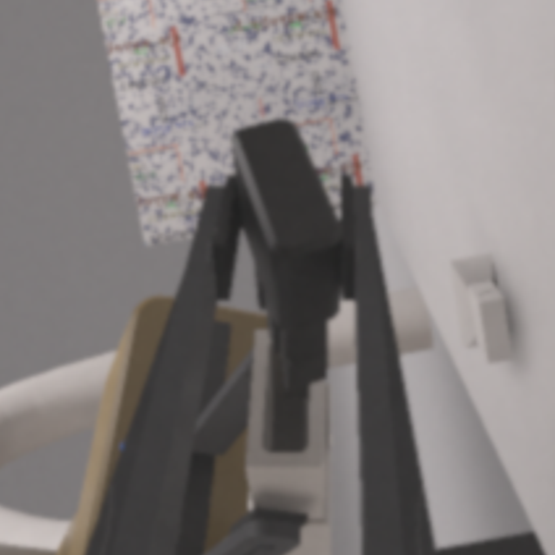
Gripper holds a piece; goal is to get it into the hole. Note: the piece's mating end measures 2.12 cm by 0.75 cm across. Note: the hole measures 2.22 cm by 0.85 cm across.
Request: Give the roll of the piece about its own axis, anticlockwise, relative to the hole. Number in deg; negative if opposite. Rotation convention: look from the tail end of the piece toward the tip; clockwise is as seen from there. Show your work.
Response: Across its tip, its midline runs from (271, 345) to (310, 333)
Matched to the hole, that would run from (270, 338) to (311, 339)
So it's rolled about 20° anticlockwise
Final answer: 20
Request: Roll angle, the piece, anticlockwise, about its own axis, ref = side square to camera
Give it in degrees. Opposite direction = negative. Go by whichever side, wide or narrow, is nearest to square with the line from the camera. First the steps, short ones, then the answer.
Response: Across its tip, its midline runs from (271, 345) to (310, 333)
Square to the camera, that would run from (270, 340) to (311, 337)
So it's rolled about 15° anticlockwise
Final answer: 15
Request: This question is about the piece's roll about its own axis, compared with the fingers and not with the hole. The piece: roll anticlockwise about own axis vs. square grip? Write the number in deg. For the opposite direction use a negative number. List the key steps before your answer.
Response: Across its tip, its midline runs from (271, 345) to (310, 333)
Square in the fingers, that would run from (270, 338) to (311, 339)
So it's rolled about 20° anticlockwise
Final answer: 20
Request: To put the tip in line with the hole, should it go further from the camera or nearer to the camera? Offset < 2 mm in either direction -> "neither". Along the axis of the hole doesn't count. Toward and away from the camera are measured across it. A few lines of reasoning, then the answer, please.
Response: Tip at (291, 339), hole at (287, 394)
Gap along the axis ≈ 11.4 mm
Pushed straight in, it lands at (293, 368)
Its miss has a component of 24.4 px further from the camera
Scale that way ≈ 4.89 px/mm
Offset = 24.4 / 4.89 = 5.0 mm
Final answer: nearer
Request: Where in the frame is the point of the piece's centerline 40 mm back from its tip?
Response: (285, 205)
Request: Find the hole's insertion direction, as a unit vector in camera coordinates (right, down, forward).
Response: [0.01, 0.70, 0.72]
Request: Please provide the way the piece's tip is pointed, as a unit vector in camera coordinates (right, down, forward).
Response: [-0.01, 0.69, 0.72]
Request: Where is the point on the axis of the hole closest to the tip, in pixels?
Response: (284, 364)
